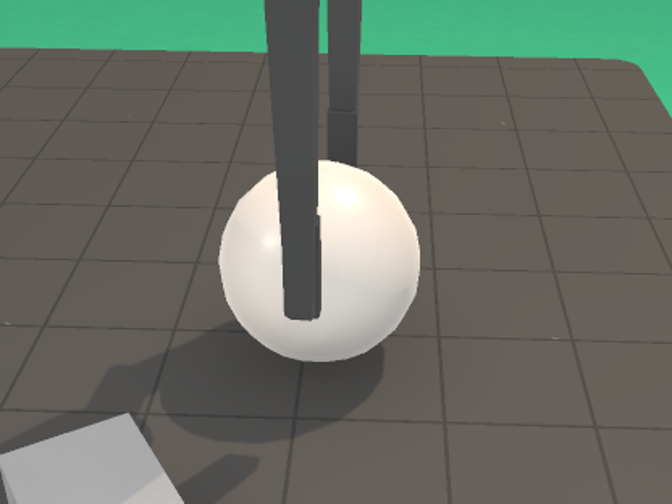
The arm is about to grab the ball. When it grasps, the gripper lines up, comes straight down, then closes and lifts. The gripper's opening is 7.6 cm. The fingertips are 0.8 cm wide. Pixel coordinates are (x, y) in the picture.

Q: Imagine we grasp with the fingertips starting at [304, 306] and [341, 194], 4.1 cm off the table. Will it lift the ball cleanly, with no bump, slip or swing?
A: Yes
